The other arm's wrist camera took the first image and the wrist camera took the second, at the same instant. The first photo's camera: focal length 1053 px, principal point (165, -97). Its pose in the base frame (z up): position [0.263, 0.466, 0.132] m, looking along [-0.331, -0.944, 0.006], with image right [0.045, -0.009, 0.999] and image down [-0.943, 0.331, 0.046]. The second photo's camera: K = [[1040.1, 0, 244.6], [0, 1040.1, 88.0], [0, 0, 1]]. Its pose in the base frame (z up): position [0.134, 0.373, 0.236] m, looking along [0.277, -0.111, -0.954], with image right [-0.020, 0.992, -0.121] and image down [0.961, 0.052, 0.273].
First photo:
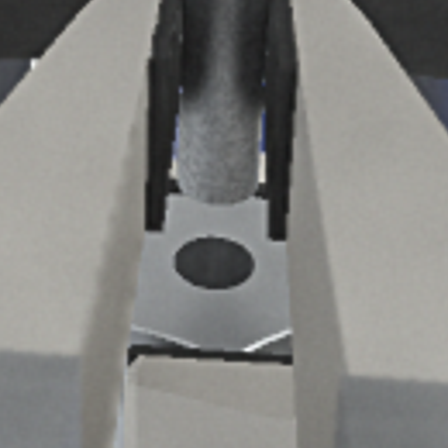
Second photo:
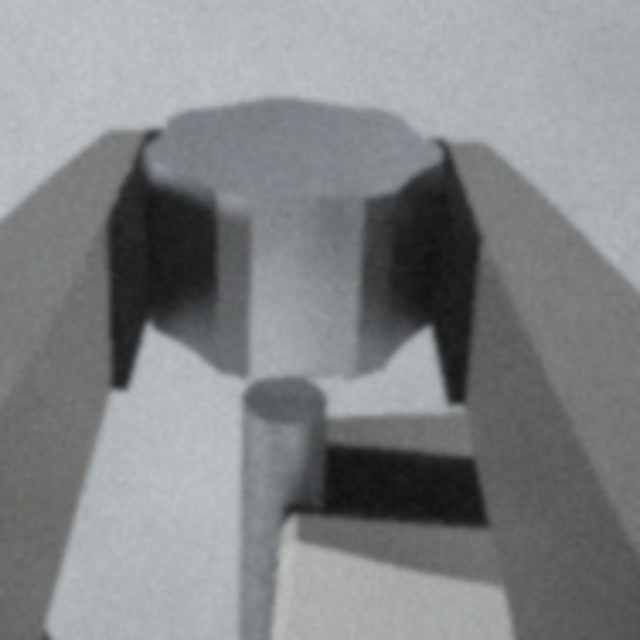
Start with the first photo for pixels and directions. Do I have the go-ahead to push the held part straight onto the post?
Yes. It's lined up and straight, so push it straight on.
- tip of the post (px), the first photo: (217, 181)
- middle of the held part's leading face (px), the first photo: (214, 262)
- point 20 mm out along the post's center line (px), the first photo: (211, 327)
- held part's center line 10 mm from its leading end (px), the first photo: (210, 333)
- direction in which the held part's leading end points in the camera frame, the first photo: [0.02, -0.94, -0.33]
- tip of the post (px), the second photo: (284, 398)
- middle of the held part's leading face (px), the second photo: (287, 306)
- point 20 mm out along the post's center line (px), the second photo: (290, 223)
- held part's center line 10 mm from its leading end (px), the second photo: (290, 216)
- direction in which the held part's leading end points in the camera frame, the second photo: [-0.02, 0.95, 0.30]
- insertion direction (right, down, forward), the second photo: [-0.02, 0.95, 0.30]
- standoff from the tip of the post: 10.8 mm
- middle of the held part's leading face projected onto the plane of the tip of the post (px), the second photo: (284, 398)
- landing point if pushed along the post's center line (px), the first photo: (217, 181)
